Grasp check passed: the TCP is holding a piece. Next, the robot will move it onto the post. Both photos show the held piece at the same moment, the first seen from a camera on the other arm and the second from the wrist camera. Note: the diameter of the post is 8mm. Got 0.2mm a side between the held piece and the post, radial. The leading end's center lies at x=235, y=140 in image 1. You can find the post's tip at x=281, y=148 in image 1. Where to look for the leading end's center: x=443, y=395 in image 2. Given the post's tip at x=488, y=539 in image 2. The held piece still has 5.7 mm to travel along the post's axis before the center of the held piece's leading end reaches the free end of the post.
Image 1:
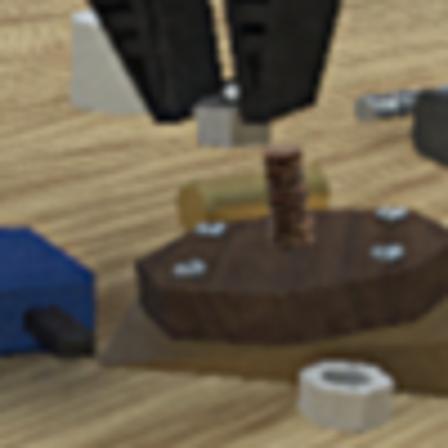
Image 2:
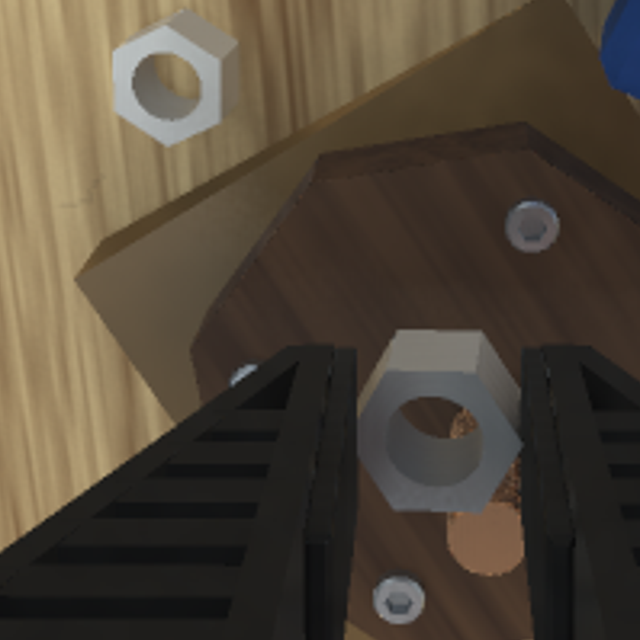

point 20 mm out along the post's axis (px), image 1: x=268, y=42
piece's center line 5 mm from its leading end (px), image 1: x=235, y=112
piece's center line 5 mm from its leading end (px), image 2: x=436, y=429
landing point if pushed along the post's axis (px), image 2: x=444, y=363
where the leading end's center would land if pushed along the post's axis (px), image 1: x=239, y=172

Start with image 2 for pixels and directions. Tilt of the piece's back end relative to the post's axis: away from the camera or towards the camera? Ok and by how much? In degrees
away, 2°

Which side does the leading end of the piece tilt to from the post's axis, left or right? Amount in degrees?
right, 5°

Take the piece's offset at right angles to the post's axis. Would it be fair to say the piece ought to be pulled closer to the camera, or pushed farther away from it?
pushed

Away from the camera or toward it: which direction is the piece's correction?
Away from the camera.
